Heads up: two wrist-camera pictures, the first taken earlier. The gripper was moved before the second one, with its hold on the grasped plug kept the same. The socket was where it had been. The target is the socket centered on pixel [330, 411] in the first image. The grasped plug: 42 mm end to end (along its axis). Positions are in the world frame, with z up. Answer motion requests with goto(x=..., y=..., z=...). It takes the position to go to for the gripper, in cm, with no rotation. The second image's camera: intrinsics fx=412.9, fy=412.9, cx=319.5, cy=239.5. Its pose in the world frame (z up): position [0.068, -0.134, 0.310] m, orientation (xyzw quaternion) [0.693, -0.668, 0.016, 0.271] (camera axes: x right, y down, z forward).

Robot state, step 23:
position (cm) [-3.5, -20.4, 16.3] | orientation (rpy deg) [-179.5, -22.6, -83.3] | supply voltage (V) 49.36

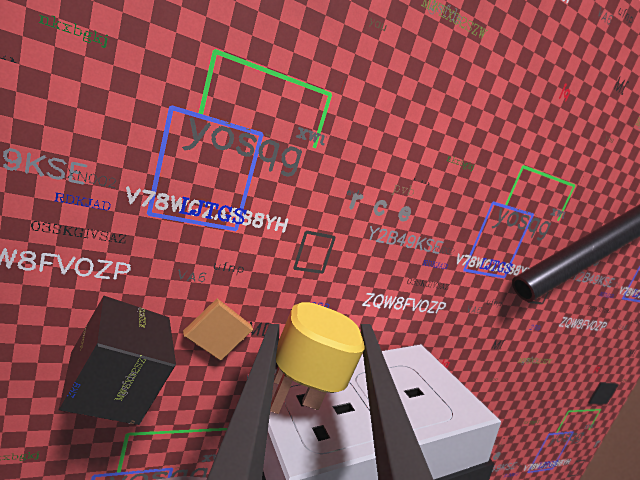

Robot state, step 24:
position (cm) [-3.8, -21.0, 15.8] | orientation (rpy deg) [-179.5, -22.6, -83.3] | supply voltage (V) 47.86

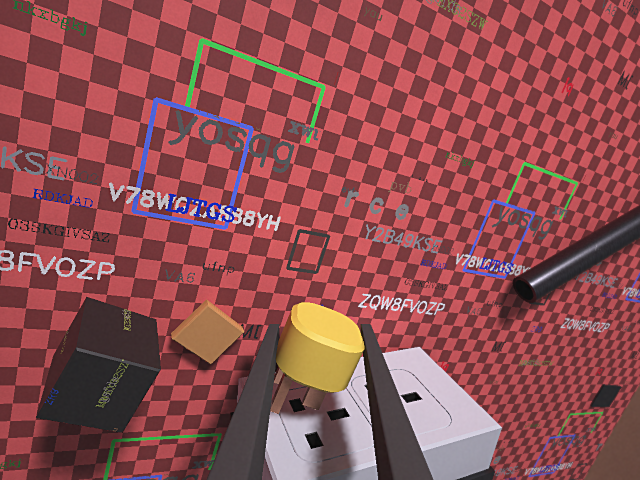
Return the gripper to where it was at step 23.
goto(x=-3.5, y=-20.4, z=16.3)

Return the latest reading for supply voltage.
47.86 V

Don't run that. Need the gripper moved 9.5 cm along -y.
goto(x=-3.8, y=-30.5, z=15.8)
